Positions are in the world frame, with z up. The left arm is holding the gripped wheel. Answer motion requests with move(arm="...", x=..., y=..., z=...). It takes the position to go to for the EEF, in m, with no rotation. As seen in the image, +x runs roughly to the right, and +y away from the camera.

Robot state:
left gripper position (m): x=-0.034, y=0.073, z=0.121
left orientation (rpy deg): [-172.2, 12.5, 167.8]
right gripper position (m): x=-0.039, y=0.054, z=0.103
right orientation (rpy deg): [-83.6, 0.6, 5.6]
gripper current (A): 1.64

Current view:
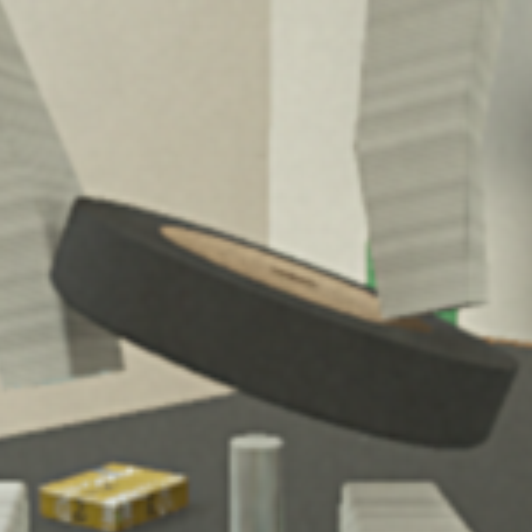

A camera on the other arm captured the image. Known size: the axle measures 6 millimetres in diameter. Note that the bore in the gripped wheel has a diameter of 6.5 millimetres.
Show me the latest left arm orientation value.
[-172.2, 12.5, 167.8]

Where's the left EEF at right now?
x=-0.034, y=0.073, z=0.121

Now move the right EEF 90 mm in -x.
move(arm="right", x=-0.129, y=0.054, z=0.103)
